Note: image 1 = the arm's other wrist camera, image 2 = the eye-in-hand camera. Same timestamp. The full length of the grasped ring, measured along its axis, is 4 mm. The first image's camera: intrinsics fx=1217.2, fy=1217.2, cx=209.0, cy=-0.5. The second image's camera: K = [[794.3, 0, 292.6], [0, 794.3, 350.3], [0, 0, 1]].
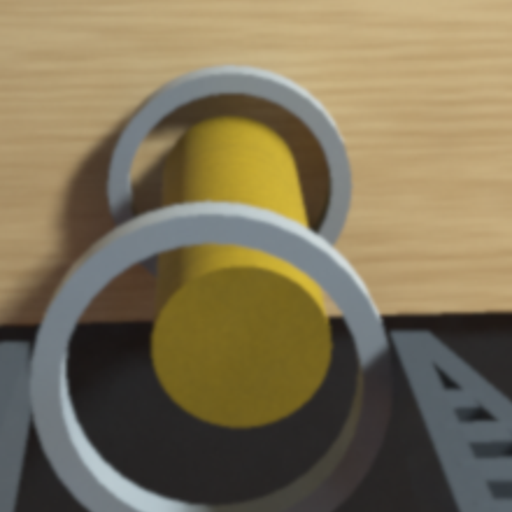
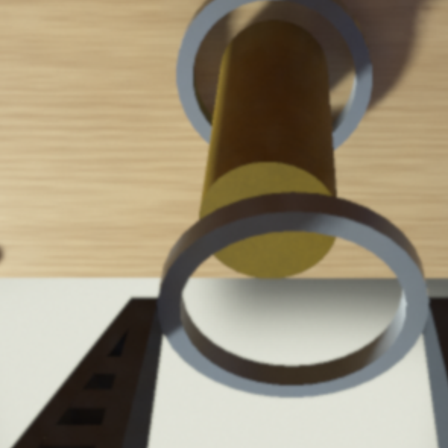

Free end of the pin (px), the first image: [241, 348]
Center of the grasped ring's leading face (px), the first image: [211, 370]
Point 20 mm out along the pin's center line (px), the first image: [248, 445]
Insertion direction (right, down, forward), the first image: [-0.01, -0.25, 0.97]
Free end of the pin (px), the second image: [269, 224]
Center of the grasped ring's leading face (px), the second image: [292, 295]
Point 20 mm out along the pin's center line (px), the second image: [265, 306]
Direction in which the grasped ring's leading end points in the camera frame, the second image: [-0.01, -0.76, 0.65]
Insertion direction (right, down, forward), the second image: [0.00, -0.69, 0.72]
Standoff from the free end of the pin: 12.2 mm
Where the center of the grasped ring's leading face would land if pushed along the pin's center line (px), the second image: [292, 247]
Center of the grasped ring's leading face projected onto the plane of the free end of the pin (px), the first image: [210, 316]

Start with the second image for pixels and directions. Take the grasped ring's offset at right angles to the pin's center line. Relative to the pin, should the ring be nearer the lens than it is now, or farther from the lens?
Nearer

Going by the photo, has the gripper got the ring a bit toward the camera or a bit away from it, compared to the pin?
A bit away from the camera, 4.4 mm.

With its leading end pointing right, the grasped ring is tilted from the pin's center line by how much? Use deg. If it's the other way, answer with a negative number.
-1

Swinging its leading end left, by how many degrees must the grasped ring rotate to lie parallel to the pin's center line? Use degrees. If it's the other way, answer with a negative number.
-1

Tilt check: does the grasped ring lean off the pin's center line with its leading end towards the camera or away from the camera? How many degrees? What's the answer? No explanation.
6 deg towards

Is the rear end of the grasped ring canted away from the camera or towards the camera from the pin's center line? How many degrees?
6 deg away
